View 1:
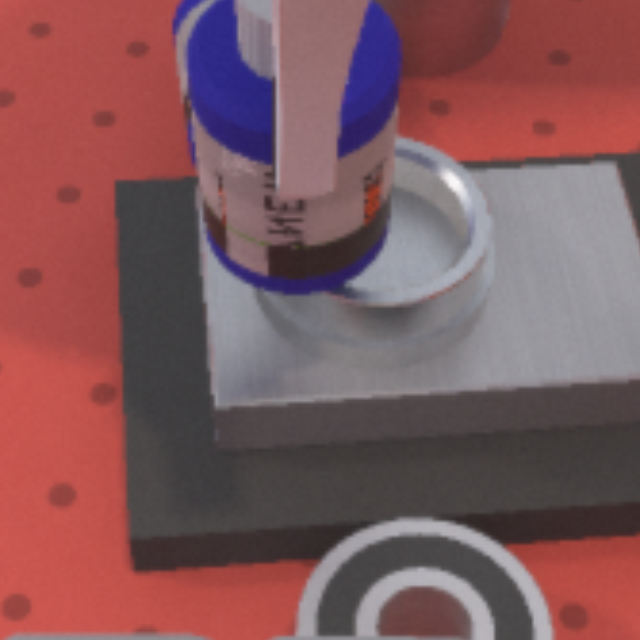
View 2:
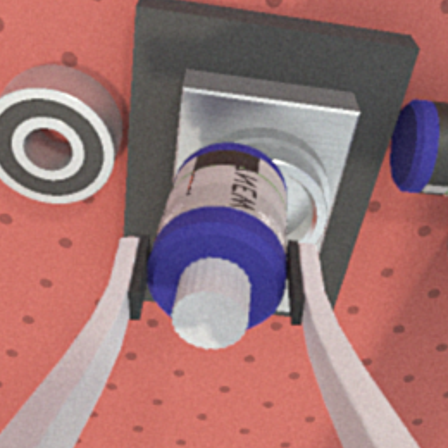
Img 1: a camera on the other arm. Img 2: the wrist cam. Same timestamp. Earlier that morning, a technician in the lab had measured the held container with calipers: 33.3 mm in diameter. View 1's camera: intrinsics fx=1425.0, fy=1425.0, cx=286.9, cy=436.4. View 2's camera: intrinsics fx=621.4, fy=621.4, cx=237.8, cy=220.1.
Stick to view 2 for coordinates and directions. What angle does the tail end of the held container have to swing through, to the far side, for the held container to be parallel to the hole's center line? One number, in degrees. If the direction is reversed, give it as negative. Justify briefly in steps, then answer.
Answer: Leading end at (230, 190)
50 mm back along its center line: (213, 299)
If it were straight, that would be at (228, 308)
The difference has a component of 9.5 px to the near side
At about 3.2 px/mm, that's 9.5 / 3.2 = 3.0 mm
Its tail end leans asin(3.0 / 50) = 3° that way, so its leading end points to the far side
Answer: 3
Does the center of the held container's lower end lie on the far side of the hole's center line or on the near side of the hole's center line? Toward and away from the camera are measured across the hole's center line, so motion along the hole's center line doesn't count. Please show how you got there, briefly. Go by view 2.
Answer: View 2: leading end at (230, 190), hole at (259, 218)
View 1: leading end at (297, 225), hole at (377, 215)
Let g be the gap along the axis, d the offset away from view 2's camera, and s the offset to the right in view 2
s ≈ -8.9 mm
In view 2 it looks -8.7 mm out along the axis: 0.58 g + 0.81 d + 0.03 s = -8.7
In view 1 it looks -14.2 mm across the axis (right is positive): 0.93 d - 0.37 s = -14.2
Solving: g = 11.7 mm, d = -18.8 mm
Answer: near side
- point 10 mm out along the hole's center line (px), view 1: (381, 178)
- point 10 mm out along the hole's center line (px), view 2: (260, 237)
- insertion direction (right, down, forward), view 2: [0.00, -0.59, 0.81]
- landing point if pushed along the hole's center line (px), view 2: (231, 169)
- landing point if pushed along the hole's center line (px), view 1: (295, 267)
